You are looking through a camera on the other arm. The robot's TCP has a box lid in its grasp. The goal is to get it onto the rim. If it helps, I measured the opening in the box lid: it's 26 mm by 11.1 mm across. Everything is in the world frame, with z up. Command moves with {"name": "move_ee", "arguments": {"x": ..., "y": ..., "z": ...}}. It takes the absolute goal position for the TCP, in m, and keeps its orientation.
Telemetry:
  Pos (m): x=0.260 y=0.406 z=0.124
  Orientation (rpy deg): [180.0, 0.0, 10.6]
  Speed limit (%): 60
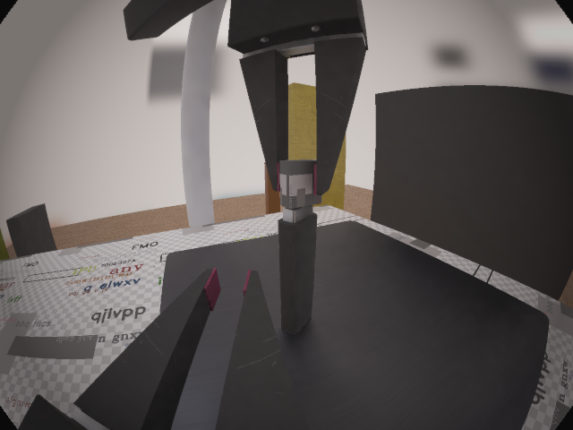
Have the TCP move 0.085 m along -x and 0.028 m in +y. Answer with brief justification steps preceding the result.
Now at x=0.260 y=0.406 z=0.124
Move by x=-0.085 y=0.028 z=0.000
x: 0.260 - 0.085 = 0.175
y: 0.406 + 0.028 = 0.434
z: 0.124 + 0.000 = 0.124
So: {"name": "move_ee", "arguments": {"x": 0.175, "y": 0.434, "z": 0.124}}
